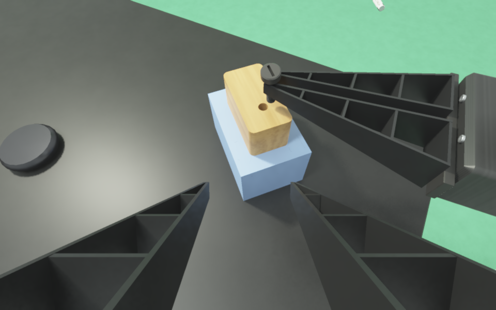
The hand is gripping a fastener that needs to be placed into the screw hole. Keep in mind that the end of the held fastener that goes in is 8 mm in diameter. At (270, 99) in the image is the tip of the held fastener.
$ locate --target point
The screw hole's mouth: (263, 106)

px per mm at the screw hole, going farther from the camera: 0.9
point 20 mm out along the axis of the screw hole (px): (263, 90)
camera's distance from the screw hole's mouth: 24.1 cm
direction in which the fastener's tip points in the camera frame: [0.08, 0.36, 0.93]
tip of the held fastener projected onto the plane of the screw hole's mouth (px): (270, 106)

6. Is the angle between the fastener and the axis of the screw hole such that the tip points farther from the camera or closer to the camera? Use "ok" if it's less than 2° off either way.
farther

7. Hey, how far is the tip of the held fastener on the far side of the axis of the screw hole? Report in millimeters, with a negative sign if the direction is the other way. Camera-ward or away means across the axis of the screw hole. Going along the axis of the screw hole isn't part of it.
1.1

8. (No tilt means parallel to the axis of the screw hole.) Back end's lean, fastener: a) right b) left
b

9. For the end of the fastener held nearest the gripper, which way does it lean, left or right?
left
